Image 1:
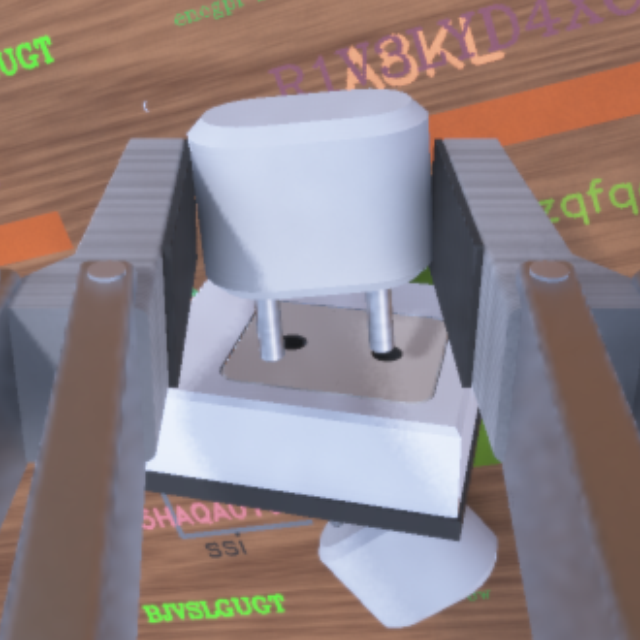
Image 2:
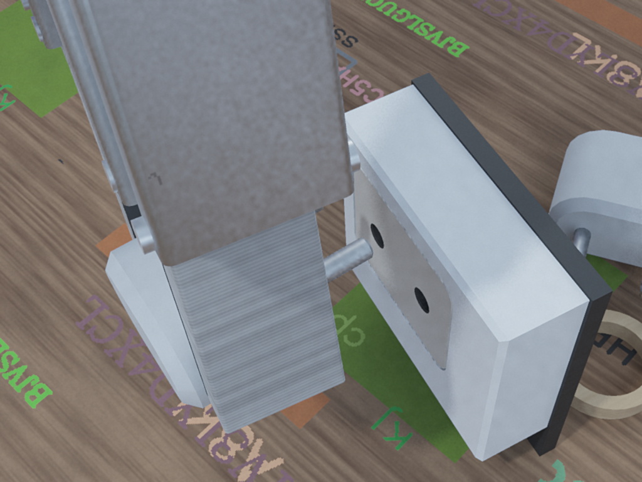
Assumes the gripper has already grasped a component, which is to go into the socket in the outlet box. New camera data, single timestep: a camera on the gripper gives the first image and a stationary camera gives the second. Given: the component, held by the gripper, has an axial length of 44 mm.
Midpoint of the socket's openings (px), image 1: (338, 347)
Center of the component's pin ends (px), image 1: (327, 352)
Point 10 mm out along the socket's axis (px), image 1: (338, 302)
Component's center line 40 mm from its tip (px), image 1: (307, 130)
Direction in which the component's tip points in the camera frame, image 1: [0.09, 0.93, 0.34]
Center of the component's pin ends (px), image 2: (342, 221)
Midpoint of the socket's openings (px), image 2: (398, 267)
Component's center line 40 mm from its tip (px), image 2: (161, 324)
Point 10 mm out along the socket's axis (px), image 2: (357, 286)
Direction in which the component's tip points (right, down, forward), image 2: [0.84, -0.48, 0.24]
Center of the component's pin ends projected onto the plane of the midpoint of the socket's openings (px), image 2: (393, 198)
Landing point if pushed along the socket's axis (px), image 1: (327, 408)
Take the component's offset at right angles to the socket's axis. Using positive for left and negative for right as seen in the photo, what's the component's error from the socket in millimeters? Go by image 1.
+2 mm
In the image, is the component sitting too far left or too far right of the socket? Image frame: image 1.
Left
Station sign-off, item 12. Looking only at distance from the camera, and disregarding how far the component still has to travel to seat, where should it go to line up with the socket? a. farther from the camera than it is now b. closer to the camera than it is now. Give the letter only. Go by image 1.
a
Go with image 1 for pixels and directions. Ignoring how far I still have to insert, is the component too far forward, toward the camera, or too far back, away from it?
It's too far forward.
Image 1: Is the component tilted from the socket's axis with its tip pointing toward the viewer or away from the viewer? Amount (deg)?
Toward, 3 degrees
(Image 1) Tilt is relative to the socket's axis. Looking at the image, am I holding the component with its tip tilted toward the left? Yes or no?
No
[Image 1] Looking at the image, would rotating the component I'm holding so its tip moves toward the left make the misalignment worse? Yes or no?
No
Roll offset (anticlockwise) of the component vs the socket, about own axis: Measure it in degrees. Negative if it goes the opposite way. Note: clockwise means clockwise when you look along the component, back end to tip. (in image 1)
+16
